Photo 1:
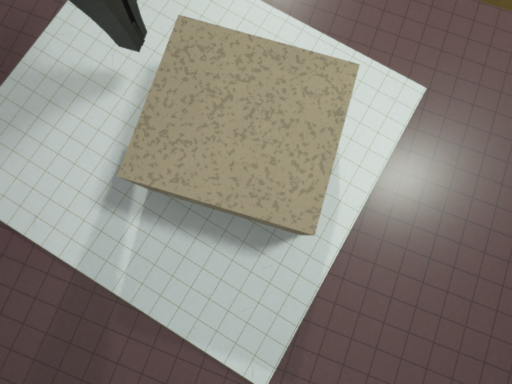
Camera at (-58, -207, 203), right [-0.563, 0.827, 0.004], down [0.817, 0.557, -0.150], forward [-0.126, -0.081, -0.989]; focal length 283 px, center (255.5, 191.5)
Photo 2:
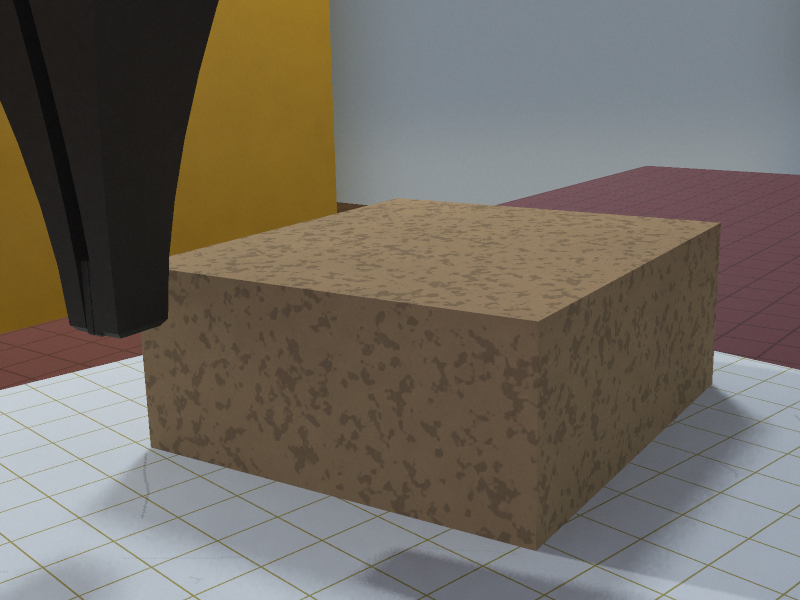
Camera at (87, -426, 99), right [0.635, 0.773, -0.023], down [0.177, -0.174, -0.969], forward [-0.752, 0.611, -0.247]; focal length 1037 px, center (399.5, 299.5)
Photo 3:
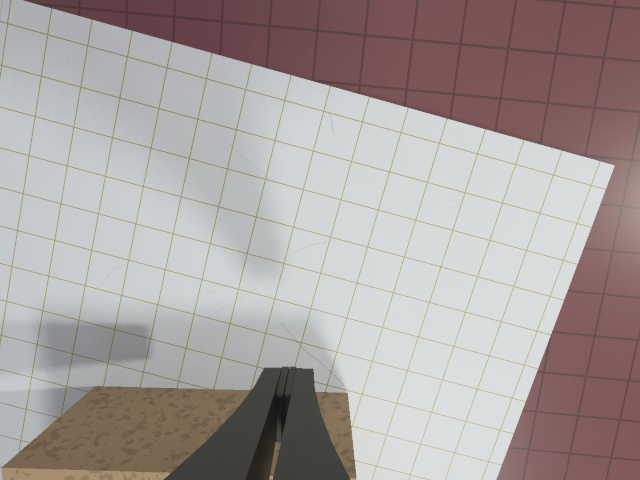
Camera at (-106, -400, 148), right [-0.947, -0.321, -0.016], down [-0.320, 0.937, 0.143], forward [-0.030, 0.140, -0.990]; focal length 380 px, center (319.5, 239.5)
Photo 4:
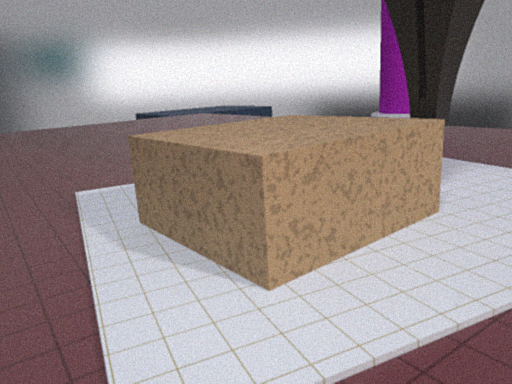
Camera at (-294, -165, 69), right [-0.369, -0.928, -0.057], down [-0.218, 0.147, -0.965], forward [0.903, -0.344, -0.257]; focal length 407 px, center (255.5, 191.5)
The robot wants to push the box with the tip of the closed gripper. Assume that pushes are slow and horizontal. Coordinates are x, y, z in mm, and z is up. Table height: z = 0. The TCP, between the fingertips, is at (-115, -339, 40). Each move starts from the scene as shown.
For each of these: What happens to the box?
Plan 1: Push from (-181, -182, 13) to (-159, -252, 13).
It slides, and turns counterclockwise by about 25° (seen from above).
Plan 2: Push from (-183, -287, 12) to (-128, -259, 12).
It slides along with almost no turn.
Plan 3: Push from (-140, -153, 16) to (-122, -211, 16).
It slides along with almost no turn.
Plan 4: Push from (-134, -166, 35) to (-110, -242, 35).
It slides along with almost no turn.
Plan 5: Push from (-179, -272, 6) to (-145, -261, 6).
It slides along with almost no turn.
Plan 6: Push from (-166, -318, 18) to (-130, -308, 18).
It slides, and turns counterclockwise by about 15° (seen from above).
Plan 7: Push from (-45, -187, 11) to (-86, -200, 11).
It slides, and turns counterclockwise by about 10° (seen from above).
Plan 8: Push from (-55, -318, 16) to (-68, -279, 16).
It slides, and turns counterclockwise by about 10° (seen from above).
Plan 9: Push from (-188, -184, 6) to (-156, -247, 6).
It slides, and turns counterclockwise by about 20° (seen from above).
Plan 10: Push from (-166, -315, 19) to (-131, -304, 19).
It slides, and turns counterclockwise by about 10° (seen from above).
